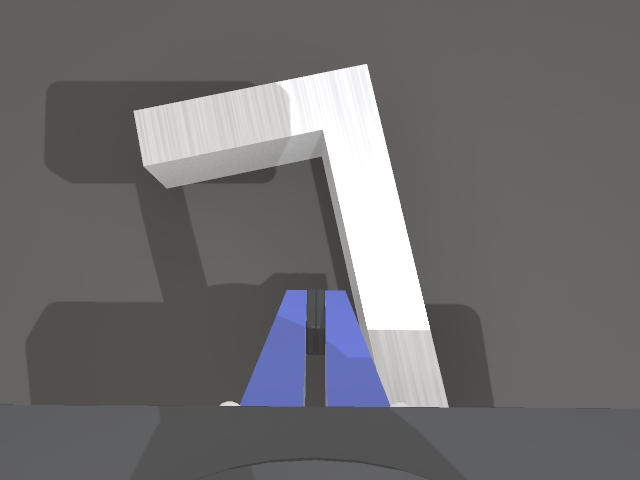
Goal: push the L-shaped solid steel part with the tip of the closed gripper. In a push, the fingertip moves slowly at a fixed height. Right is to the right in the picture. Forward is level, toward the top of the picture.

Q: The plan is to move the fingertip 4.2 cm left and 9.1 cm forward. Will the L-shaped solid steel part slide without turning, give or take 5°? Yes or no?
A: No

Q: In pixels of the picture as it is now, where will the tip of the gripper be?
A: (183, 12)

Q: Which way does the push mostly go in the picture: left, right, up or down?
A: up

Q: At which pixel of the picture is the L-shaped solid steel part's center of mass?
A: (329, 217)

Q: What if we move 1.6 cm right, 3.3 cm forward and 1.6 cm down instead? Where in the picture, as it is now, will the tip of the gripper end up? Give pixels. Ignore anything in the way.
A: (364, 202)

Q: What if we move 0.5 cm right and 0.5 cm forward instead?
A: (334, 284)

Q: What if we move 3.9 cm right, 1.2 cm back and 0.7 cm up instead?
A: (453, 345)
